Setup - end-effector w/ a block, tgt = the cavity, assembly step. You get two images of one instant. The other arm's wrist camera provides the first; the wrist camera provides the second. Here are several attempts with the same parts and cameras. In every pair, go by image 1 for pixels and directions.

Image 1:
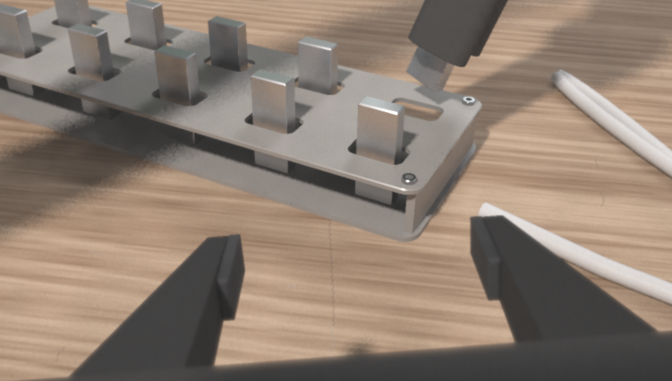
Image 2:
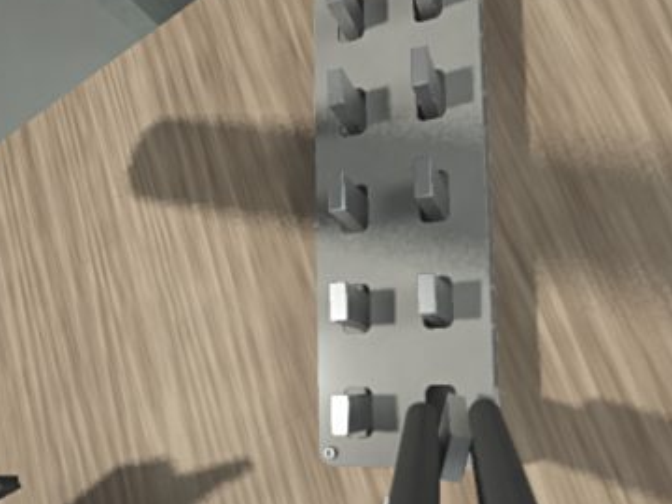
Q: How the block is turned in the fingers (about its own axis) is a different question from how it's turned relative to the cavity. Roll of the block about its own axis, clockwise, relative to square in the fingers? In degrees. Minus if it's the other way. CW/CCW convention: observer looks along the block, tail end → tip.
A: 16.5
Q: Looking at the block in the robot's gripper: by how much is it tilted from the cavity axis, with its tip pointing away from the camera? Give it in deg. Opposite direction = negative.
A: -5.6
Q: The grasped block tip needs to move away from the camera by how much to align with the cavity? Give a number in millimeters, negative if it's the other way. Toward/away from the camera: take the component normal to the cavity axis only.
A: -6
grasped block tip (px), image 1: (423, 81)

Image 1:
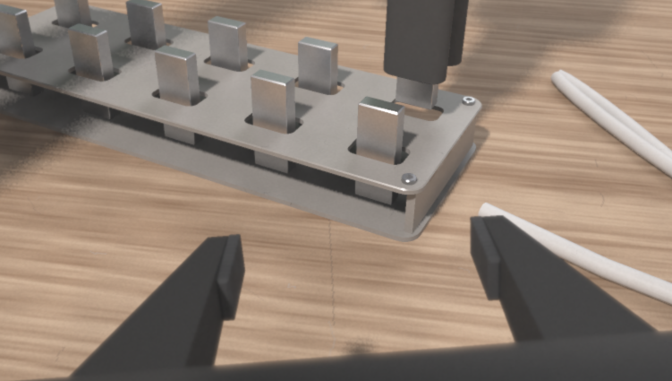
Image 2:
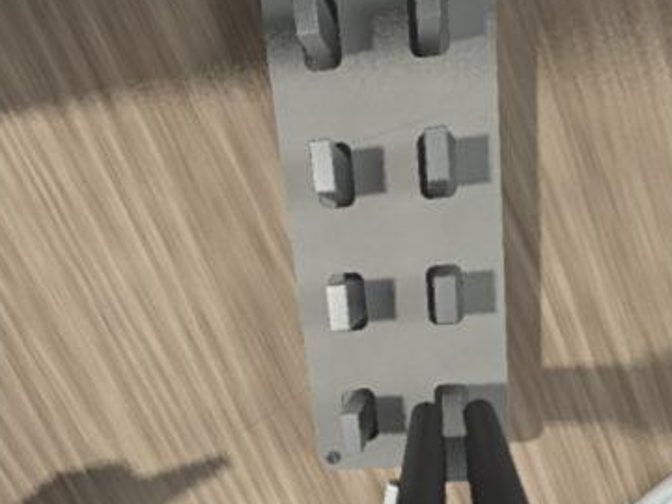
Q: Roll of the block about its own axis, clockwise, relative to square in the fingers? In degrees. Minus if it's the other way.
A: 0.0
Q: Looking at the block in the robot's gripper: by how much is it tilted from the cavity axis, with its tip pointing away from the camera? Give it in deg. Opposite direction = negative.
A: 0.0
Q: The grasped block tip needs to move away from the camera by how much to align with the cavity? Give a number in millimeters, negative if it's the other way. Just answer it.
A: 0
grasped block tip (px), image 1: (415, 102)
